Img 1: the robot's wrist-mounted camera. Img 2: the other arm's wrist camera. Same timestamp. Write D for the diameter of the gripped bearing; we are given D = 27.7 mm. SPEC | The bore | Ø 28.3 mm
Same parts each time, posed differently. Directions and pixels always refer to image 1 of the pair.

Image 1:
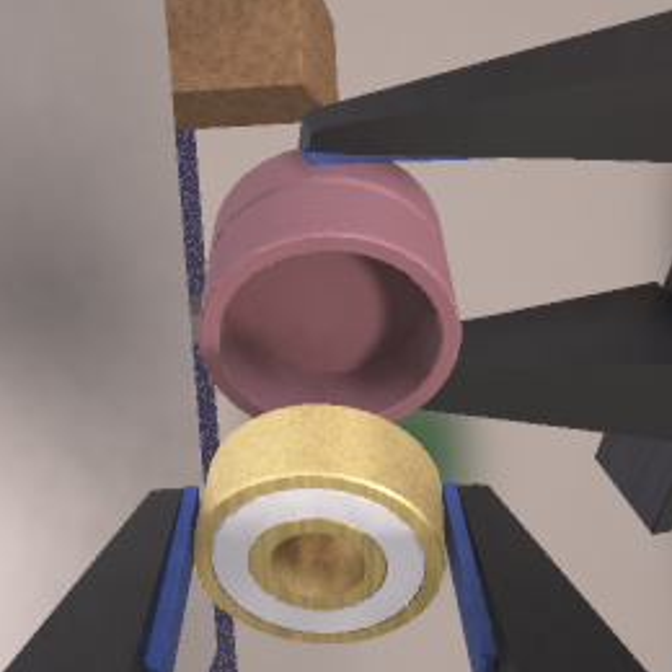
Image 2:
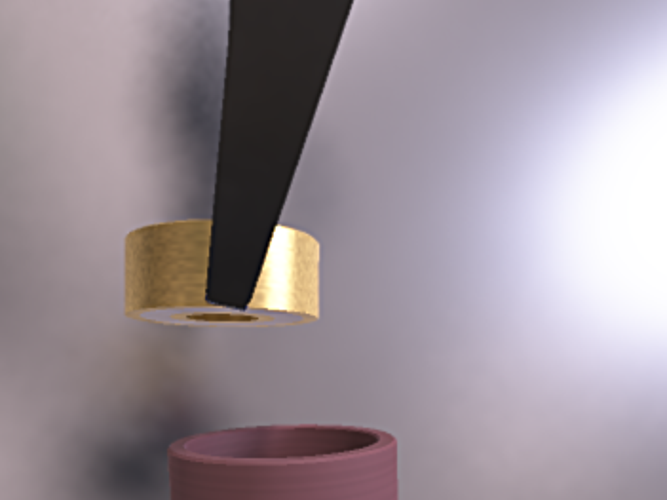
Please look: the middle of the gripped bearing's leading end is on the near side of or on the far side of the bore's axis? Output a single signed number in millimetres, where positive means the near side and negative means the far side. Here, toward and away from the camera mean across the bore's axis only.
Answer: -7.9
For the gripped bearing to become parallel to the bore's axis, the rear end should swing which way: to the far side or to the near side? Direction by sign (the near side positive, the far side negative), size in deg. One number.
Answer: -3
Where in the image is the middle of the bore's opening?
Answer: (330, 344)
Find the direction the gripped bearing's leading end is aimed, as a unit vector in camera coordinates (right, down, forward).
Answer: [0.05, -0.57, 0.82]

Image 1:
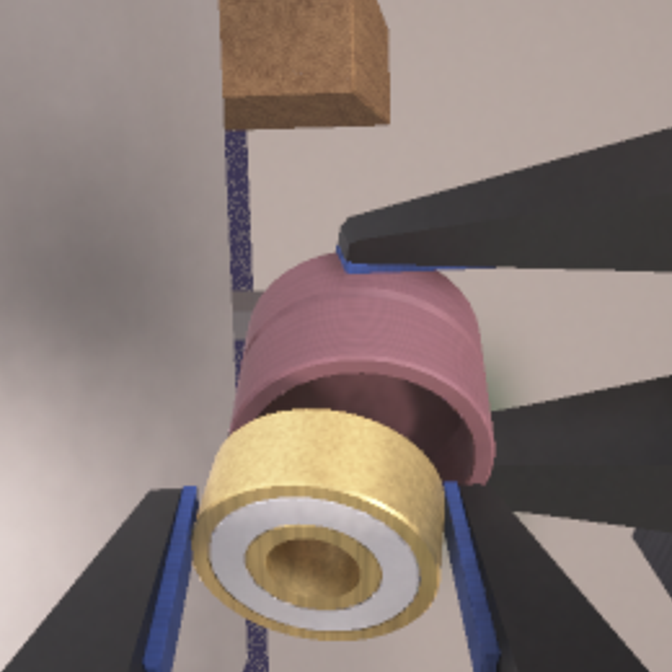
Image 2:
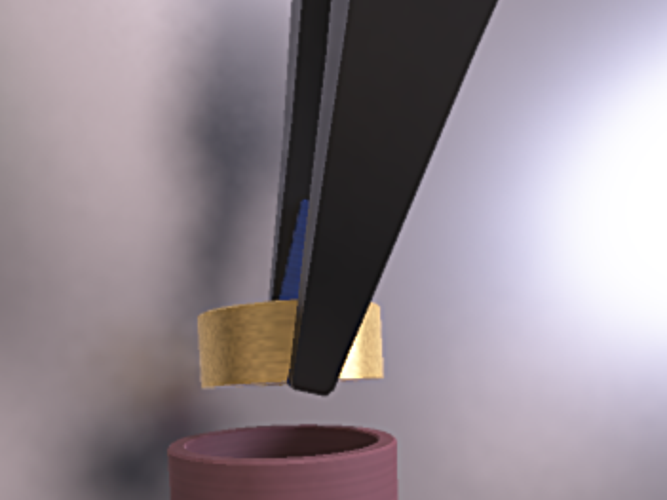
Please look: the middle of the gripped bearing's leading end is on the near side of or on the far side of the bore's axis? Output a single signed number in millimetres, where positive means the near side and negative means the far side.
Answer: +2.3
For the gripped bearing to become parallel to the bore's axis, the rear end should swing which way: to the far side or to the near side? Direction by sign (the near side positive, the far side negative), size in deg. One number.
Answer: 0
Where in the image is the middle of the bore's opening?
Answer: (360, 459)
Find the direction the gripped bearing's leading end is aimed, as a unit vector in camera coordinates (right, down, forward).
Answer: [0.13, -0.62, 0.77]
